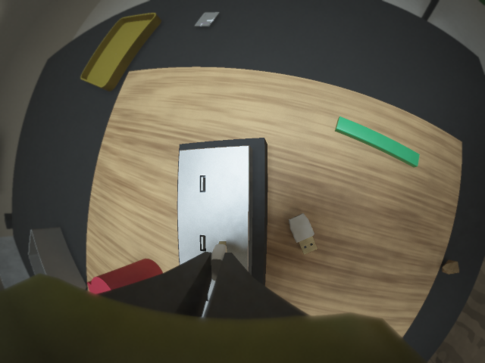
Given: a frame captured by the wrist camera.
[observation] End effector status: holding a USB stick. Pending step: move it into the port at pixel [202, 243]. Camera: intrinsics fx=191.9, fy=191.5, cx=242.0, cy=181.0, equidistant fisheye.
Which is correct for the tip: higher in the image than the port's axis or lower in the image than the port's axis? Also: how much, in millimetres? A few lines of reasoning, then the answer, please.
Tip at [222, 249], port at [202, 243]
Gap along the axis ≈ 7.2 mm
Pushed straight in, it lands at [226, 246]
Its miss has a component of 1.2 px toward the bottom of the picture
Scale that way ≈ 1.35 px/mm
Offset = 1.2 / 1.35 = 0.9 mm
Final answer: lower, 0.9 mm
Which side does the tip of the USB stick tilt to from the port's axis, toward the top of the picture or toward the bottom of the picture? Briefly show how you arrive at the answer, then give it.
Tip at [222, 249]
30 mm back along its center line: [217, 269]
If it were straight, that would be at [203, 264]
The difference has a component of 3.4 px toward the bottom of the picture
At about 1.76 px/mm, that's 3.4 / 1.76 = 1.9 mm
Its back end leans asin(1.9 / 30) = 4° that way, so its tip points toward the top of the picture
Final answer: up
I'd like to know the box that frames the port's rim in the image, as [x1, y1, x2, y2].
[199, 234, 206, 251]
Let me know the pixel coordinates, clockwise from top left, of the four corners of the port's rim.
[199, 234], [205, 235], [206, 251], [200, 250]
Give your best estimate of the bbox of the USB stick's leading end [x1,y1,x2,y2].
[219, 241, 226, 257]
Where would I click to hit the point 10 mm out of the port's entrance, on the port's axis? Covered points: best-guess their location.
[196, 246]
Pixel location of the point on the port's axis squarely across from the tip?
[198, 245]
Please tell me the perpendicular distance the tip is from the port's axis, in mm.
18.0 mm
